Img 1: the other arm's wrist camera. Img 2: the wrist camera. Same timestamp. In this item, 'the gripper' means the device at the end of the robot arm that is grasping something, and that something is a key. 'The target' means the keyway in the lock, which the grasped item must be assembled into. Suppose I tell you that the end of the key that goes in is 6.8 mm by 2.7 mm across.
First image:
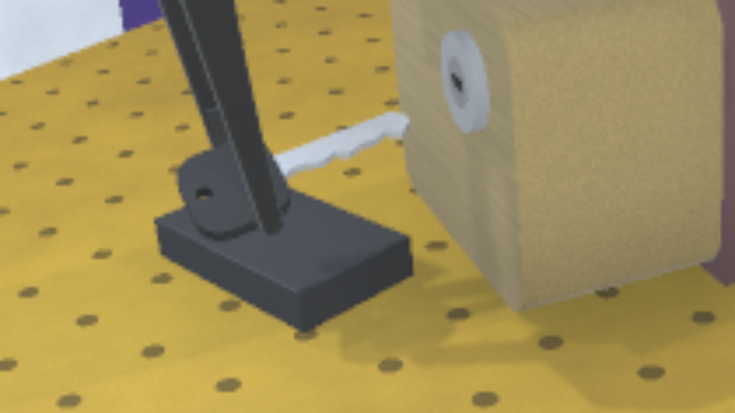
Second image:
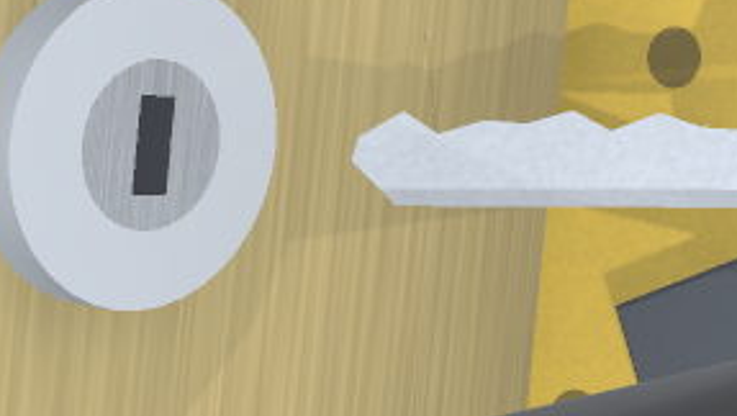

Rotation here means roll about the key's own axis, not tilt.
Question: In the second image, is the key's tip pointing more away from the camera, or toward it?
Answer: away
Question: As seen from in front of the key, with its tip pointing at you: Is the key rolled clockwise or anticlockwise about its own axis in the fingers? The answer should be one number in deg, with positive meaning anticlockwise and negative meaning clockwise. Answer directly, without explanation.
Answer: 30
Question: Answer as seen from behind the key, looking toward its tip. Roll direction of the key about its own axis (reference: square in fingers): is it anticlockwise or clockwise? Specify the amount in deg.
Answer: clockwise, 30 degrees
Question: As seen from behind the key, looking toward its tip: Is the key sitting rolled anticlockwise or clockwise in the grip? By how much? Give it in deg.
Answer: clockwise, 30 degrees
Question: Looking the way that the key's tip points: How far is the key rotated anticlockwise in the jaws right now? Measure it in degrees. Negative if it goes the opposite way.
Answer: -30
